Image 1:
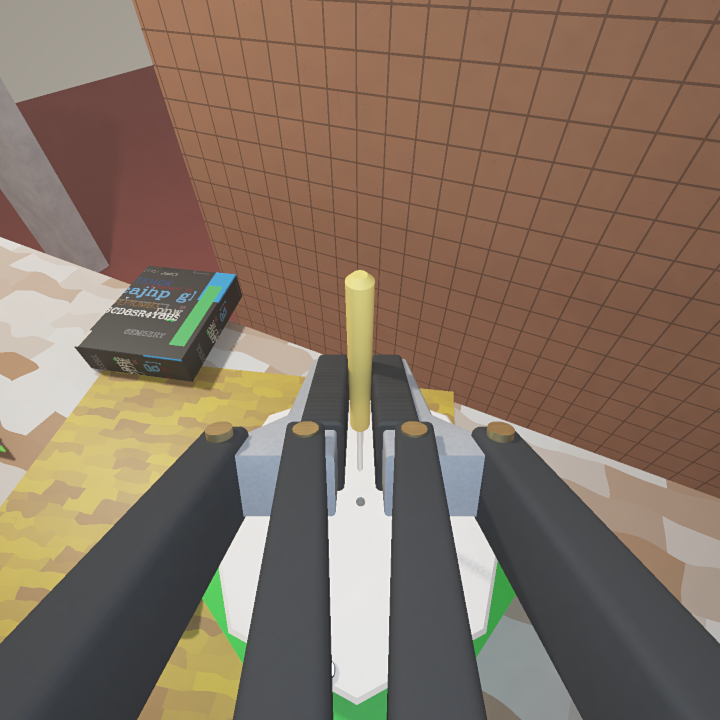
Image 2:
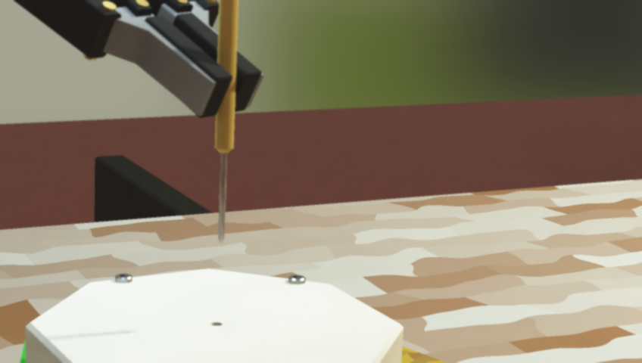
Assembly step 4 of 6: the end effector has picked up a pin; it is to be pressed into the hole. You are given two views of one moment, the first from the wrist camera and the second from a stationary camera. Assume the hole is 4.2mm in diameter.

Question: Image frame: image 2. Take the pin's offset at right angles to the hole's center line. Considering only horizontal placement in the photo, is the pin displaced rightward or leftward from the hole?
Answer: It's displaced rightward.
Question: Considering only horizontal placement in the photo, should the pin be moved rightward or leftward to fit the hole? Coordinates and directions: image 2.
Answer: It should be moved leftward.
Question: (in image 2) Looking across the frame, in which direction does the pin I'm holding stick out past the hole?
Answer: To the right.
